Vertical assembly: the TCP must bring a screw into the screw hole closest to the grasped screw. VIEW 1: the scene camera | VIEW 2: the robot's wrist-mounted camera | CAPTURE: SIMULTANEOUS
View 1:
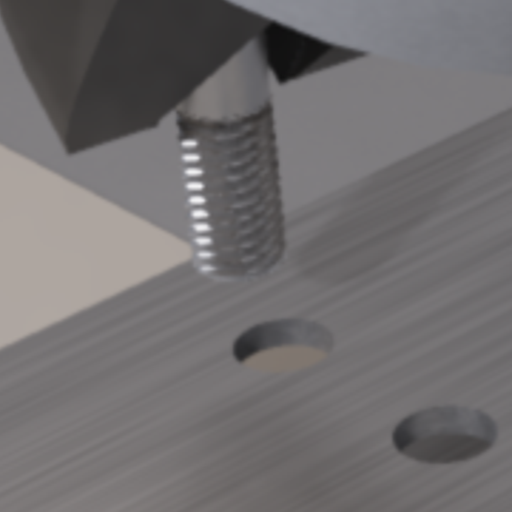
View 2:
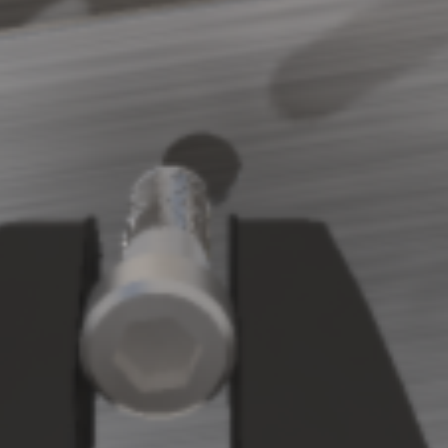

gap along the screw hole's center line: 9.3 mm
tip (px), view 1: [240, 259]
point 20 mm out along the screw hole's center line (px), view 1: [262, 137]
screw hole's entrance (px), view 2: [201, 171]
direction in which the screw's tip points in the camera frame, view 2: [-0.02, -0.33, 0.94]
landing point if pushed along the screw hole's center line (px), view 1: [250, 354]
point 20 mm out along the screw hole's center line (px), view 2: [198, 250]
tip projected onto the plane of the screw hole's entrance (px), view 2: [172, 167]
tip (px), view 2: [170, 201]
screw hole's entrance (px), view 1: [283, 344]
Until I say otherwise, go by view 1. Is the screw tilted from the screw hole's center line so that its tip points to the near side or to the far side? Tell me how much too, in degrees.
0°
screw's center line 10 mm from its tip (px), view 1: [228, 153]
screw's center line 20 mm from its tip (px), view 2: [162, 290]
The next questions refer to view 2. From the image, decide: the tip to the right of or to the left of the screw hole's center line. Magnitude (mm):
3.0 mm left
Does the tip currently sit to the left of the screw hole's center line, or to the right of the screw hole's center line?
left
